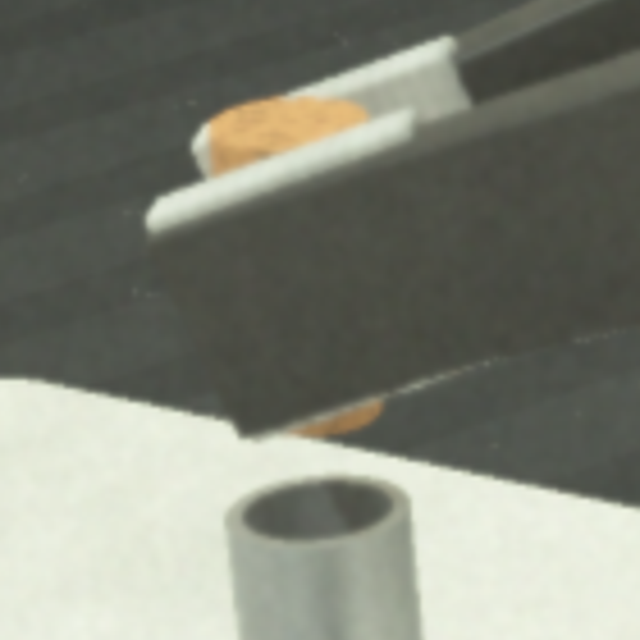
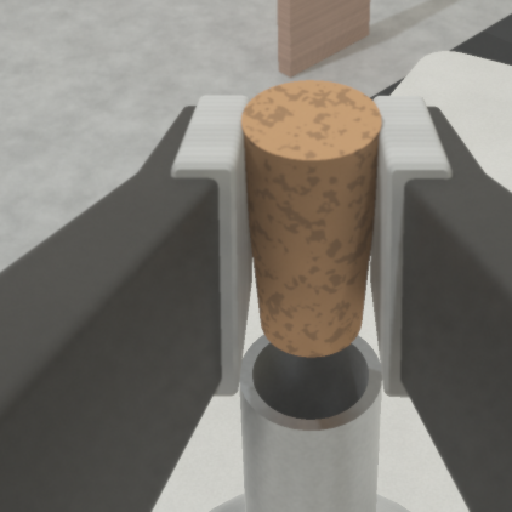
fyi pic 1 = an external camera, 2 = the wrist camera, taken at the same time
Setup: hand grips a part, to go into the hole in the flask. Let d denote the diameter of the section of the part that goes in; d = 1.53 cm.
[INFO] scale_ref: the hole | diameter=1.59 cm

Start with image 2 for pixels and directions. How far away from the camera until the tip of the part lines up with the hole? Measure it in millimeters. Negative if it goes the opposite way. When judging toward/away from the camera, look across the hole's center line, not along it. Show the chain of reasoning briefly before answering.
Image 2: bottom at (311, 318), hole at (310, 372)
Image 1: bottom at (317, 412), hole at (317, 510)
Let g be the gap along the axis, d the offset away from image 2's camera, and s the offset to the right in image 2
s ≈ 0.1 mm
In image 2 it looks 6.7 mm out along the axis: 0.68 g + 0.73 d = 6.7
In image 1 it looks 1.0 mm across the axis (right is positive): -0.97 d + 0.23 s = 1.0
Solving: g = 10.9 mm, d = -1.0 mm
Final answer: +1.0
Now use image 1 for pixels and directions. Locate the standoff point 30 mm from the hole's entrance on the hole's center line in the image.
(289, 240)
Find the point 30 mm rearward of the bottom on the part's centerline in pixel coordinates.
(289, 138)
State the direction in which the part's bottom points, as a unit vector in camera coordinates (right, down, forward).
[0.05, 0.92, 0.39]
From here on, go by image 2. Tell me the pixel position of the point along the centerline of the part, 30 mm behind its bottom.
(311, 129)
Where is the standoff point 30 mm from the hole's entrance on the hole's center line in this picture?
(310, 198)
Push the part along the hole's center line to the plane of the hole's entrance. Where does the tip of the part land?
(311, 378)
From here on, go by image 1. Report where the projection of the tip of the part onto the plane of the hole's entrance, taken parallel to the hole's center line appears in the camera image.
(327, 510)
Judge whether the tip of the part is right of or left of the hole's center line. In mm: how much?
right, 1.0 mm
